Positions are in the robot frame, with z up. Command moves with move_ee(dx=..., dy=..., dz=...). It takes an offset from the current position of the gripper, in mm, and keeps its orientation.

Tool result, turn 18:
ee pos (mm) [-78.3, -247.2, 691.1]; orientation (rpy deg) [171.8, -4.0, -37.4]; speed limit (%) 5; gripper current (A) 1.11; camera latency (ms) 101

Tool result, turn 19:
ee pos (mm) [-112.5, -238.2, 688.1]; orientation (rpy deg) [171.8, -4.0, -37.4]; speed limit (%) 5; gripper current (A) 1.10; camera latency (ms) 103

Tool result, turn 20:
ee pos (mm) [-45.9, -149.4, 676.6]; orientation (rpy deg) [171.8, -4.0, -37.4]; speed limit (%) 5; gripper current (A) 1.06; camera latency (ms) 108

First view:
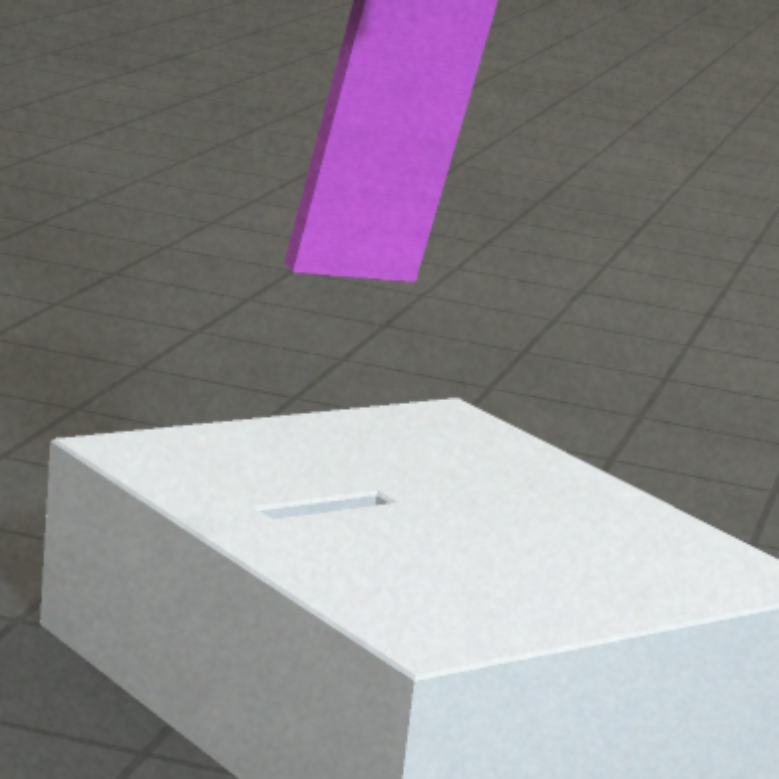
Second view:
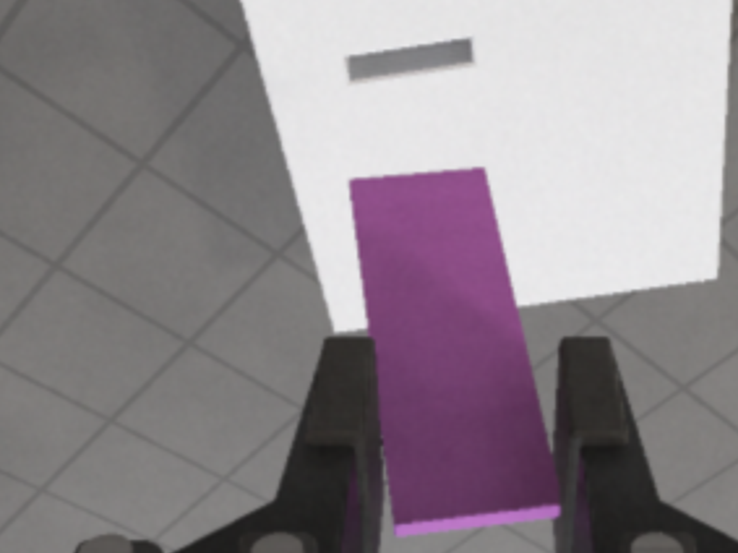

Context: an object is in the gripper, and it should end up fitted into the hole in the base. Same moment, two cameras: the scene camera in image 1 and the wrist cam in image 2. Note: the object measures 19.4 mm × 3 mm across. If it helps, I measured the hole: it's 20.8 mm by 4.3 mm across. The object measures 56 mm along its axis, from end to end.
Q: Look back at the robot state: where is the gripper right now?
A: [-45.9, -149.4, 676.6]
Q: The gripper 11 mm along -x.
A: move_ee(dx=-11.0, dy=0.0, dz=0.0)
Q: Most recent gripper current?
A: 1.06 A
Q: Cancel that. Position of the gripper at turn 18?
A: [-78.3, -247.2, 691.1]
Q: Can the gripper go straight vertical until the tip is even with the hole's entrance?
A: move_ee(dx=0.0, dy=0.0, dz=-34.3)
